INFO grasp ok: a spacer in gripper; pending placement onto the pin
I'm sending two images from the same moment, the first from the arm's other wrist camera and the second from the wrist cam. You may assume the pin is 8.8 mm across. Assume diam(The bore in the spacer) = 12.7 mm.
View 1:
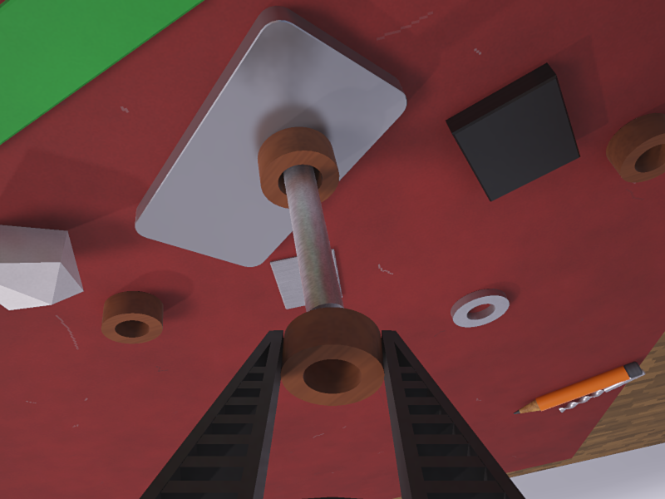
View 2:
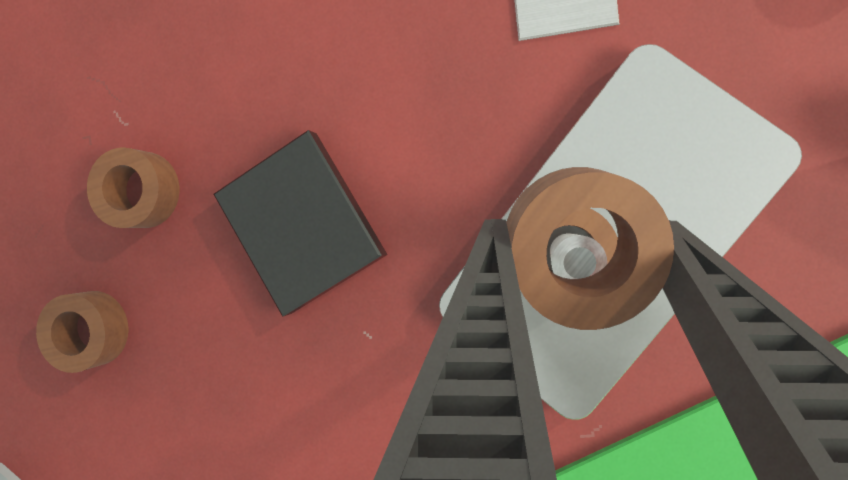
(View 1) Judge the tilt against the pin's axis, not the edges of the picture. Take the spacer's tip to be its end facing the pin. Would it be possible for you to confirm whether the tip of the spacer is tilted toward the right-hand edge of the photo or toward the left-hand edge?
It is tilted toward the right-hand edge.
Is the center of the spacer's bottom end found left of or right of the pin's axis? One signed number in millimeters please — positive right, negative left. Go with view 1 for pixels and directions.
0.4
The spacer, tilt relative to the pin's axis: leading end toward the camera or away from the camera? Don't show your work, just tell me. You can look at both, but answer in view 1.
Away
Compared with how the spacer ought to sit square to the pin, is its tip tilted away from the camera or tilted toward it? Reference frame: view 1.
Away from the camera
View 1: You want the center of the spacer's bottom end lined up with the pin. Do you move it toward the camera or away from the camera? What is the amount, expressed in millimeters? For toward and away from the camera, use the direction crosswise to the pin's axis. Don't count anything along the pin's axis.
Toward, 3.9 mm
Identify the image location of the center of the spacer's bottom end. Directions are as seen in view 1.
(332, 339)
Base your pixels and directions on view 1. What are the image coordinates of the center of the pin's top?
(327, 320)
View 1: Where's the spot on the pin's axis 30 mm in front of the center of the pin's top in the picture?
(352, 453)
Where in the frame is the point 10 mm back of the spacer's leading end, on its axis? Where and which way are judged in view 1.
(332, 375)
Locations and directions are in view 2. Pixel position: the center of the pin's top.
(579, 263)
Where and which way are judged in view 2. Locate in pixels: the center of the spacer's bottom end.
(576, 239)
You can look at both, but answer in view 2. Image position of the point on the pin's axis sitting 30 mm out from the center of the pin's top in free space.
(593, 277)
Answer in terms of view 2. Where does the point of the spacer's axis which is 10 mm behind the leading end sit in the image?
(591, 252)
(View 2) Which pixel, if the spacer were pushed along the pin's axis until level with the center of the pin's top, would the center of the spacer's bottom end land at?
(575, 238)
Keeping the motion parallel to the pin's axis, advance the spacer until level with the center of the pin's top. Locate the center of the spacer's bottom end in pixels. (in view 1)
(330, 328)
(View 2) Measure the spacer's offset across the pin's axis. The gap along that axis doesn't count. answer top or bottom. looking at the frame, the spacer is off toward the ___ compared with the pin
top
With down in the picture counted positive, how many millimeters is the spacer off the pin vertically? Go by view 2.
-3.9 mm
